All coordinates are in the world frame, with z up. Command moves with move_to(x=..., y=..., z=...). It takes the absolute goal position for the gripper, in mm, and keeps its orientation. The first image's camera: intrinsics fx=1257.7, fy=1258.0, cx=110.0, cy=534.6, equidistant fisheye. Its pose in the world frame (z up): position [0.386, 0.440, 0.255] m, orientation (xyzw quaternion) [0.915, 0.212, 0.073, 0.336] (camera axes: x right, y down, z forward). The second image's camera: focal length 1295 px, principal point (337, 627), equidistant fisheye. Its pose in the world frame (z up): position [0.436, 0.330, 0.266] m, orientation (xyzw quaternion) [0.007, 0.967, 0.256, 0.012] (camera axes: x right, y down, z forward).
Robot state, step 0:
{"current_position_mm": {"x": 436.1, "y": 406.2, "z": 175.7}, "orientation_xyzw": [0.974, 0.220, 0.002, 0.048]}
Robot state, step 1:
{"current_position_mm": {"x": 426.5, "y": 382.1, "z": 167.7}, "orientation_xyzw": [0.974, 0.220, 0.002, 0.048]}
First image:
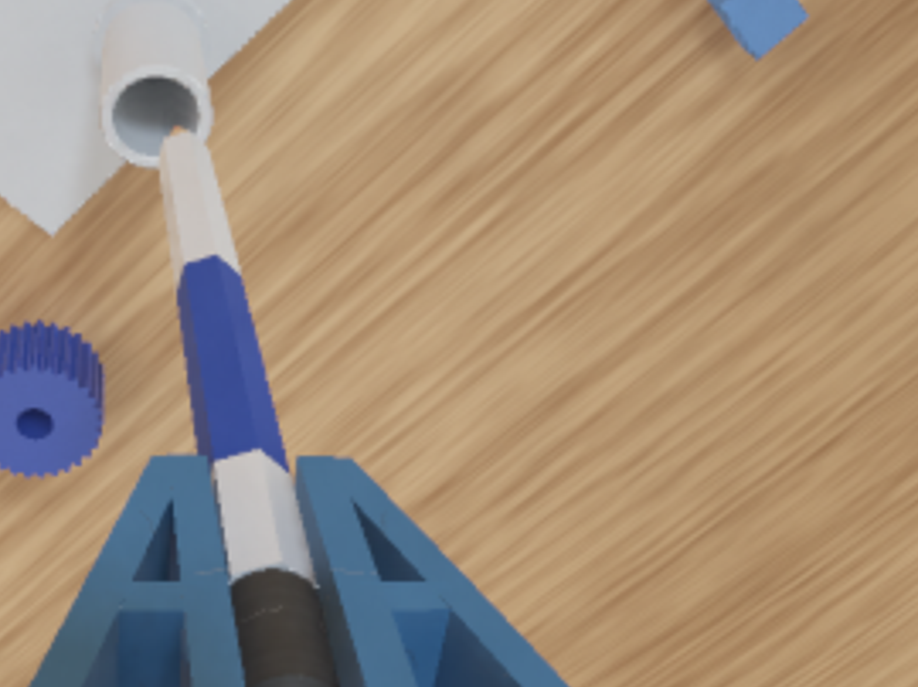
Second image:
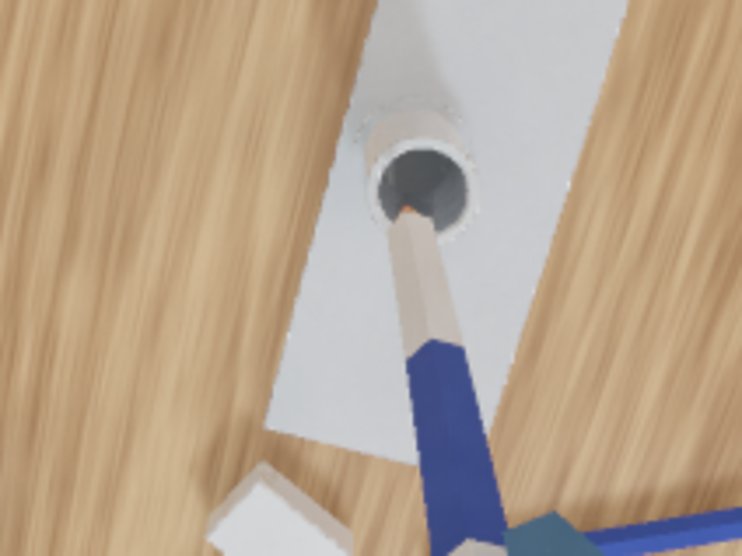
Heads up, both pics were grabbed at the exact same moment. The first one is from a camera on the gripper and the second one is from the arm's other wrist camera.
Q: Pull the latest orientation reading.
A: [0.974, 0.220, 0.002, 0.048]
